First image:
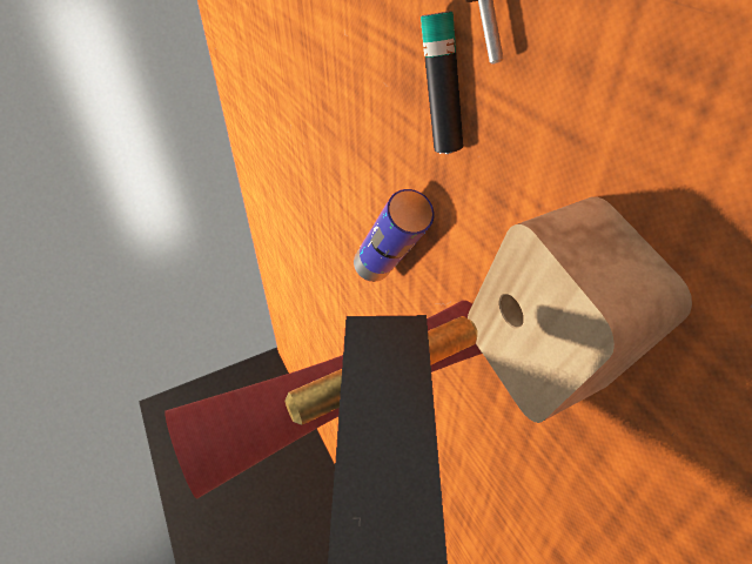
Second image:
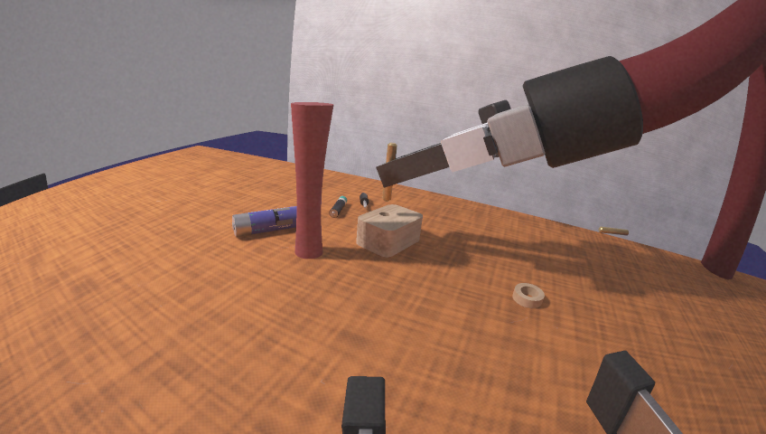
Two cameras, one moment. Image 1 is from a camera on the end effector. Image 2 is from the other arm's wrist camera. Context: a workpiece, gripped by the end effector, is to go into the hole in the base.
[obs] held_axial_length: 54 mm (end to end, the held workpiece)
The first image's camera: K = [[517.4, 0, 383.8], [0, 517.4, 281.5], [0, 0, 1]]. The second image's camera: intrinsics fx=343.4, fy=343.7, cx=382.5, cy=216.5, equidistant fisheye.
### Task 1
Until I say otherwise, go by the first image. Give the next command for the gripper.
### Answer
It's lined up and straight, so push it straight in.
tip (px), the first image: (471, 328)
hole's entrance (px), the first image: (510, 311)
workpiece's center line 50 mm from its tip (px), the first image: (303, 404)
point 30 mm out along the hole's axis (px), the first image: (420, 350)
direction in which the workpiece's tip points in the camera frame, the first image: [0.87, -0.34, 0.35]
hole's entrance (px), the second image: (385, 214)
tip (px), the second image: (386, 200)
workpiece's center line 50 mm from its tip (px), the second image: (392, 147)
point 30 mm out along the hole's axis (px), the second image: (388, 183)
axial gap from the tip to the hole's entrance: 14 mm
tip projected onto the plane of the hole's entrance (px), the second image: (385, 214)
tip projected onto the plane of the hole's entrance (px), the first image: (510, 311)
